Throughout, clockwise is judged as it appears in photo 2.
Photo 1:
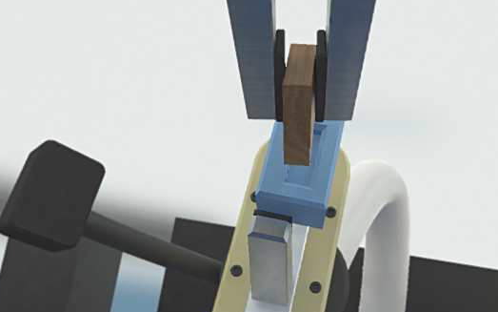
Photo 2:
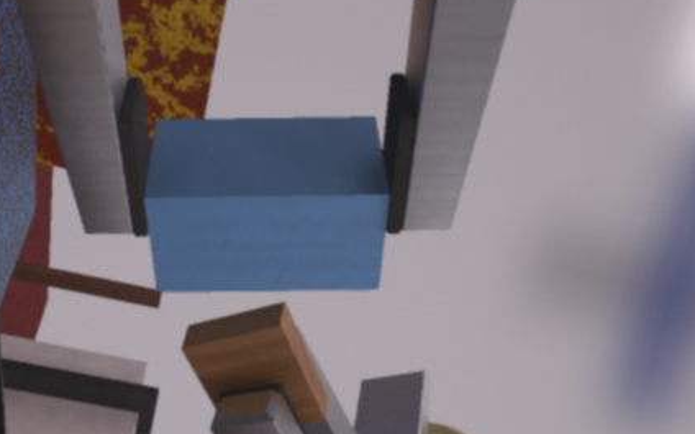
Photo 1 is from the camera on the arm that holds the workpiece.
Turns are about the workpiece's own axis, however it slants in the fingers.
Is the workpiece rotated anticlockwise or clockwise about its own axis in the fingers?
Anticlockwise

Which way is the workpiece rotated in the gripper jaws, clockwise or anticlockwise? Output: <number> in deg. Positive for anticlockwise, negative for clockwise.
4

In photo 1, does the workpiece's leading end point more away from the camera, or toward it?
Away
